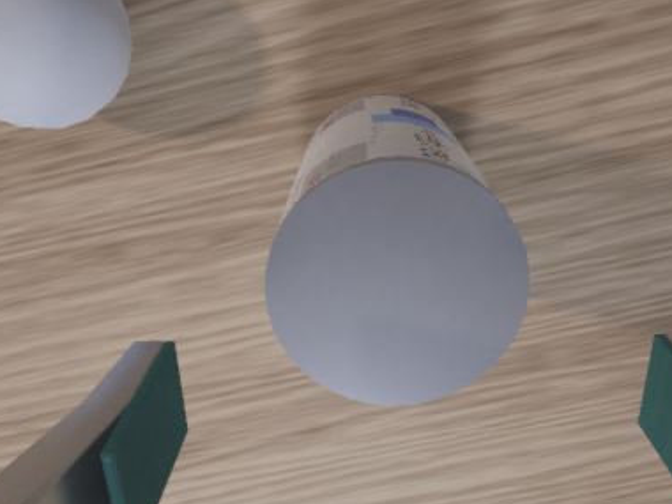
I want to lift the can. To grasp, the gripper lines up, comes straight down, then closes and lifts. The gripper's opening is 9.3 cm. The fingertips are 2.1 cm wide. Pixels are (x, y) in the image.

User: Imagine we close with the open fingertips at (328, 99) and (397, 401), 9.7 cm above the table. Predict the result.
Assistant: It's held firmly, and lifts cleanly.
